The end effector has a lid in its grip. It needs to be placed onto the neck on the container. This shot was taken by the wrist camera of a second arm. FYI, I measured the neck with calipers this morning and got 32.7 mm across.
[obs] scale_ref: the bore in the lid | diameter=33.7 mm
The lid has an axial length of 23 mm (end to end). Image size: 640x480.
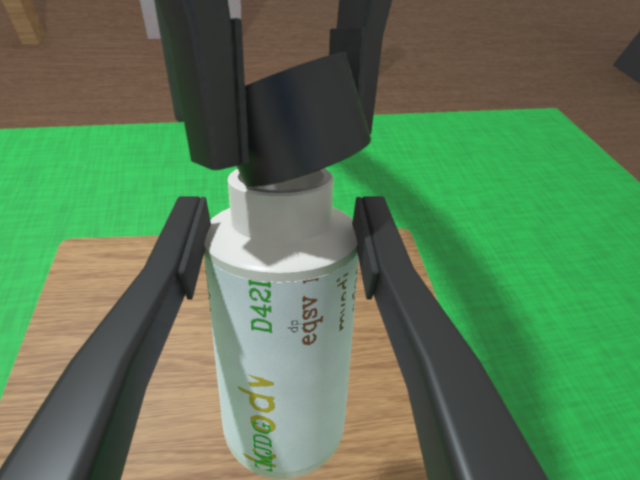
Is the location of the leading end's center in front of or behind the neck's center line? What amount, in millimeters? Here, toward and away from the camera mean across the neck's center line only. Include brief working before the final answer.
Leading end at [306, 161], neck at [281, 174]
Gap along the axis ≈ 6.7 mm
Pushed straight on, it lands at [306, 184]
Its miss has a component of 9.1 px toward the viewer
Scale that way ≈ 1.09 px/mm
Offset = 9.1 / 1.09 = 8.3 mm
Final answer: in front, 8.3 mm
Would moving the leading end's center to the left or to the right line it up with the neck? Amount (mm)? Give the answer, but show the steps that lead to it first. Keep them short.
Leading end at [306, 161], neck at [281, 174]
Gap along the axis ≈ 6.7 mm
Pushed straight on, it lands at [306, 184]
Its miss has a component of 25.0 px to the right
Scale that way ≈ 3.34 px/mm
Offset = 25.0 / 3.34 = 7.5 mm
Final answer: left, 7.5 mm
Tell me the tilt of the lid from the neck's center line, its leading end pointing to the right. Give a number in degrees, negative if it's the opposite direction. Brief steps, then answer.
Leading end at [306, 161]
20 mm back along its center line: [282, 91]
If it were straight, that would be at [307, 87]
The difference has a component of 25.6 px to the left
At about 3.79 px/mm, that's 25.6 / 3.79 = 6.8 mm
Its tail end leans asin(6.8 / 20) = 20° that way, so its leading end points to the right
Final answer: +20
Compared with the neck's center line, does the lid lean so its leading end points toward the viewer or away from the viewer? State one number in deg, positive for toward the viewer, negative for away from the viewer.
+7
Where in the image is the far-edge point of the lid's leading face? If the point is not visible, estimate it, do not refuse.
[306, 151]
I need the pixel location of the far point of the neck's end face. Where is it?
[282, 160]
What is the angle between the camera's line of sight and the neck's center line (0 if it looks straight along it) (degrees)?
72 deg
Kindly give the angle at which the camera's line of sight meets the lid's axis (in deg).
81 deg
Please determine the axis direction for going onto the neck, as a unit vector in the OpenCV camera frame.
[0.00, 0.92, 0.39]
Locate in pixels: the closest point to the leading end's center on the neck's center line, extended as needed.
[280, 153]
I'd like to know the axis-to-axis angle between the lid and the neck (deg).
21 deg
